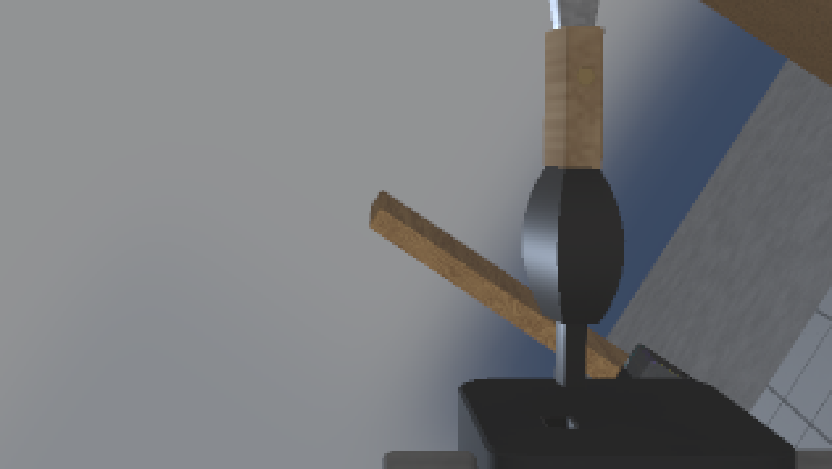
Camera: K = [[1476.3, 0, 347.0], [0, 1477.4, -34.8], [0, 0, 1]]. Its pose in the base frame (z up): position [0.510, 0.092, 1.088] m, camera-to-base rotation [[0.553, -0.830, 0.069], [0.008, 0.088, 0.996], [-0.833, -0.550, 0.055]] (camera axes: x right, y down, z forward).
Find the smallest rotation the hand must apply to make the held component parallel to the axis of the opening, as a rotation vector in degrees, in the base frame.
[1, -2, -2]

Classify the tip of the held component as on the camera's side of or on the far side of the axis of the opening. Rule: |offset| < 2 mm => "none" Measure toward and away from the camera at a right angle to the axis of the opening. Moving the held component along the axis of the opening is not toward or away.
far side

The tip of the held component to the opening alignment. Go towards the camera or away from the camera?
towards

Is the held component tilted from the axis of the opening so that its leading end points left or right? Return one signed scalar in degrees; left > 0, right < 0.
1

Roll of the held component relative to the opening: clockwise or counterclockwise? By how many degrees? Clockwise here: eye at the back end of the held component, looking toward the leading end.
counterclockwise, 6°

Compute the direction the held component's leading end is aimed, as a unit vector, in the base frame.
[-0.85, -0.03, -0.53]

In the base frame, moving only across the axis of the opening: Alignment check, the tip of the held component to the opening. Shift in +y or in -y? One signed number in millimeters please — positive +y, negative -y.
-5.9

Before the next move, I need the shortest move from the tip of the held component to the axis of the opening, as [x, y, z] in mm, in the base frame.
[-0.9, -5.9, 1.4]
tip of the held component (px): (569, 384)
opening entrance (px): (559, 421)
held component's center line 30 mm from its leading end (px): (573, 38)
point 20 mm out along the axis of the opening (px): (556, 176)
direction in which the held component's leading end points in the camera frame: [-0.03, 0.99, -0.12]
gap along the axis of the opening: 1.8 mm
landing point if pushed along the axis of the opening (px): (569, 406)
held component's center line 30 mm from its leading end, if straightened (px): (564, 37)
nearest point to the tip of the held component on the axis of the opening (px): (558, 398)
